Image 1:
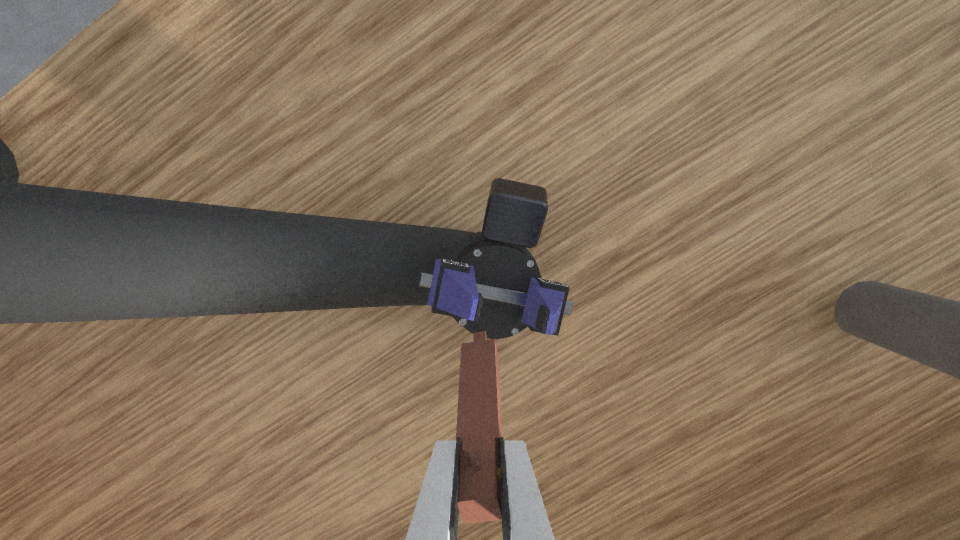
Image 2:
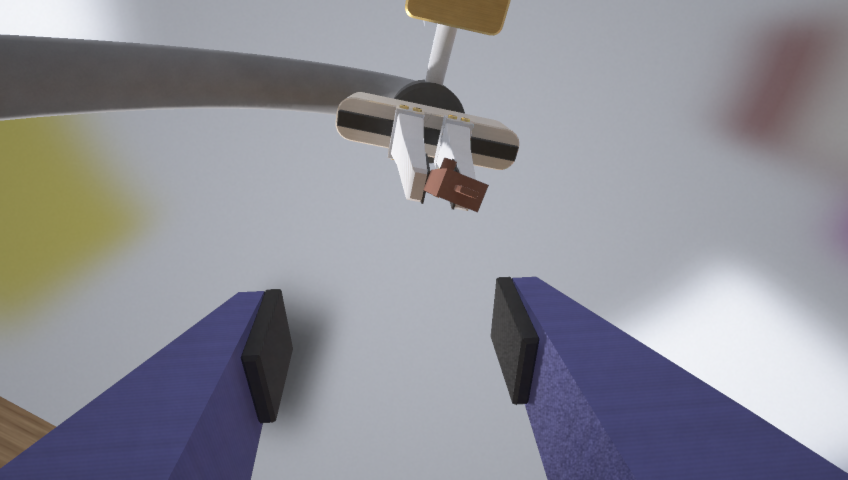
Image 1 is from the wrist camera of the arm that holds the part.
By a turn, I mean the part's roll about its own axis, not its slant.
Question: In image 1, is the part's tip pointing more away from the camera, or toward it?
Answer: Away
